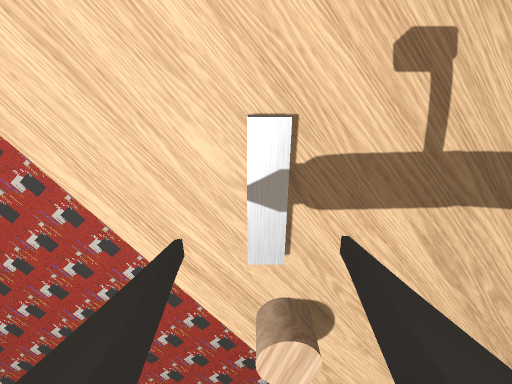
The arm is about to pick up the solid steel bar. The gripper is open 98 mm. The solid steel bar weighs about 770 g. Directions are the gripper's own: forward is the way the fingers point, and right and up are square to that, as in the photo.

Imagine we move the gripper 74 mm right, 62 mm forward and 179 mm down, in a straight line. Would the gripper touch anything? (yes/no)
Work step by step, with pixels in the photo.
Path of the gripper's tip: [261, 245] to [332, 355]
Height above the table: 105 mm to 43 mm
After 157 mm, a finger hits the wooden cylinder at [271, 345].
Answer: yes
